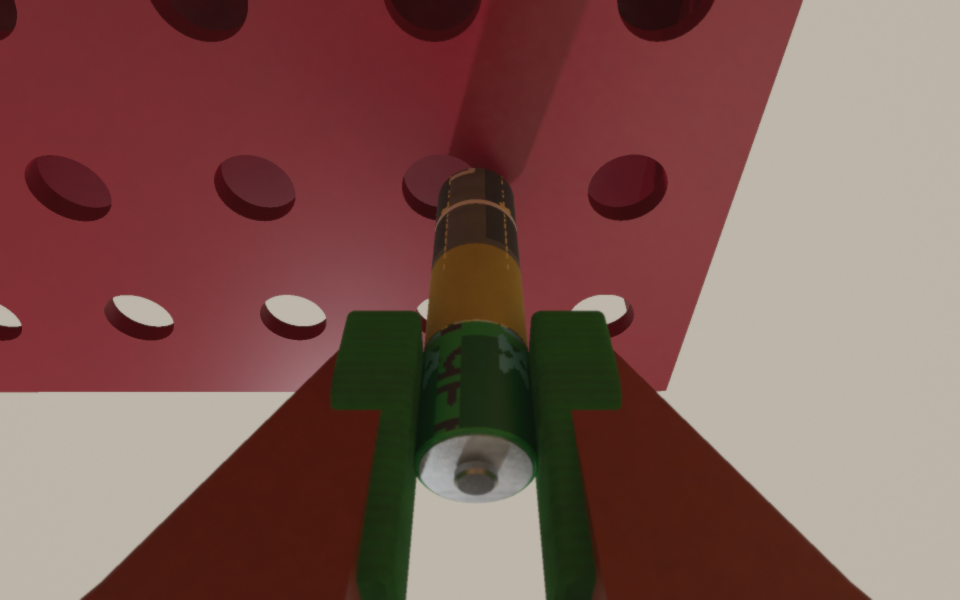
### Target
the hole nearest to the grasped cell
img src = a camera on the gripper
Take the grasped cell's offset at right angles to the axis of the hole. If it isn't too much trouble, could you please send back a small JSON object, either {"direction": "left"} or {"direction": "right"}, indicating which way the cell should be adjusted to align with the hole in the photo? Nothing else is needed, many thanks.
{"direction": "left"}

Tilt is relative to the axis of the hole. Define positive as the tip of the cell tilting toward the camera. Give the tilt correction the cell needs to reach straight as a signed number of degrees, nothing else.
5

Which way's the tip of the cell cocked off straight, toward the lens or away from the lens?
Away
